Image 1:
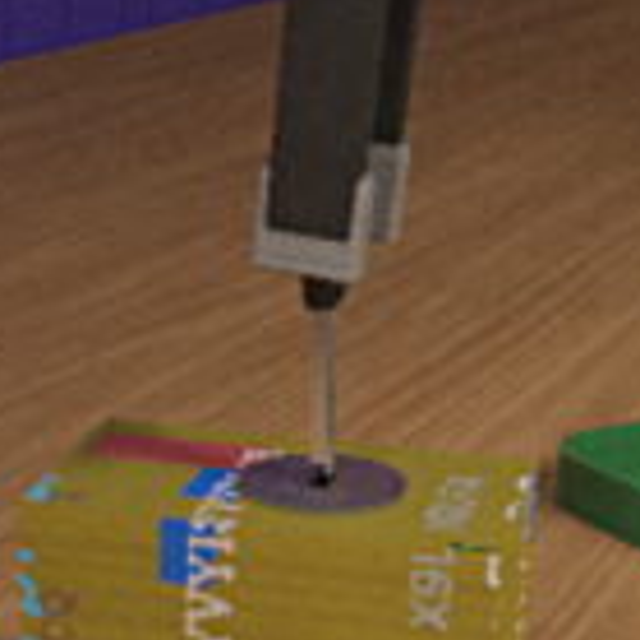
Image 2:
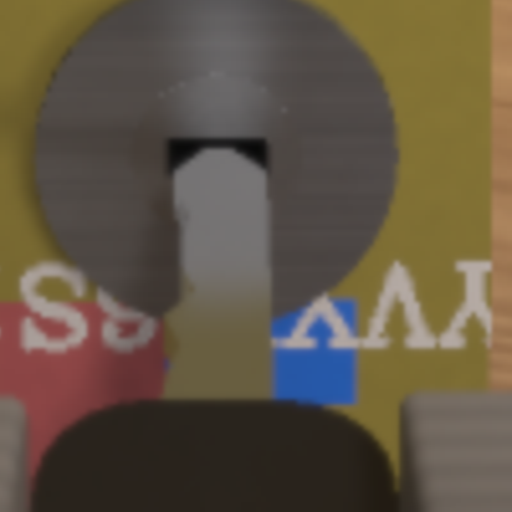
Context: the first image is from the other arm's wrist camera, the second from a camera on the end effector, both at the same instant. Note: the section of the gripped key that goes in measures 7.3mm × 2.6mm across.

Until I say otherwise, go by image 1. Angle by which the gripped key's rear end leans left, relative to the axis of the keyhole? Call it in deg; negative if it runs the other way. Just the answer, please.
0
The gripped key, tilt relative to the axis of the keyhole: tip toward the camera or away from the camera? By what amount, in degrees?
toward, 1°
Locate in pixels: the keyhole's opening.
[322, 480]
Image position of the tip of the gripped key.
[322, 474]
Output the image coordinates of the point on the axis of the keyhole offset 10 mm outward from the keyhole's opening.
[324, 422]
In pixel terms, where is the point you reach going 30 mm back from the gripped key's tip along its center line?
[326, 294]
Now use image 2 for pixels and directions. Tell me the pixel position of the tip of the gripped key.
[218, 165]
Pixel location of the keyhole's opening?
[216, 157]
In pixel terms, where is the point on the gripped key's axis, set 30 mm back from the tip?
[215, 445]
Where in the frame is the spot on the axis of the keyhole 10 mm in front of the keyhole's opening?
[217, 234]
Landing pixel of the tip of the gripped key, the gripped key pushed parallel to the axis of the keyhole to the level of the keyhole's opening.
[218, 157]
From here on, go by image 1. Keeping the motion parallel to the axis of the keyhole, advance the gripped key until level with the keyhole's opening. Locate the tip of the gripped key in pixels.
[321, 480]
